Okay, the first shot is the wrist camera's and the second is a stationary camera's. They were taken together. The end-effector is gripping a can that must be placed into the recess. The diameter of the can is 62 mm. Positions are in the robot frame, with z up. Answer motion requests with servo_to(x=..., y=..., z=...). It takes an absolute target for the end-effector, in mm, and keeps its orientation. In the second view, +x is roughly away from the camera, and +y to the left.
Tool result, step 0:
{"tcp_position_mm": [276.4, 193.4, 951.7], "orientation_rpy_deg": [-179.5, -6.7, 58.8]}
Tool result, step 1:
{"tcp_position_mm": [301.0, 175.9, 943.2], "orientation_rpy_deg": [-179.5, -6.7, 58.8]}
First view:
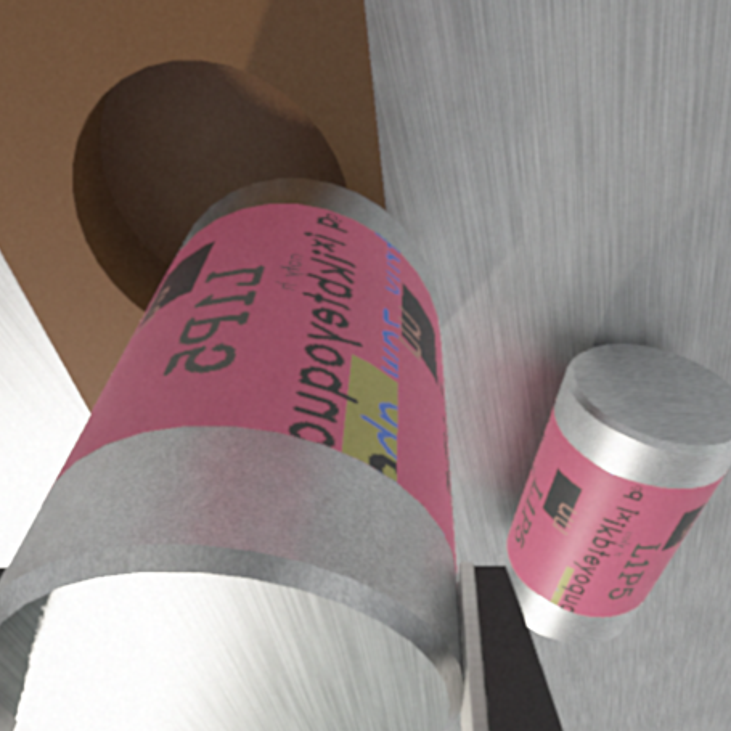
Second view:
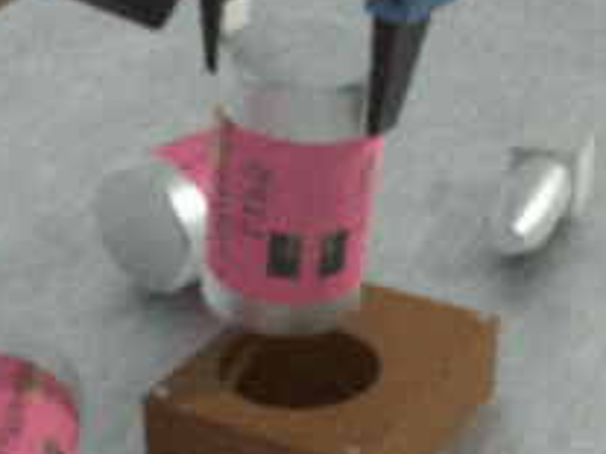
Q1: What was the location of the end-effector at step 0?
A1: [276.4, 193.4, 951.7]
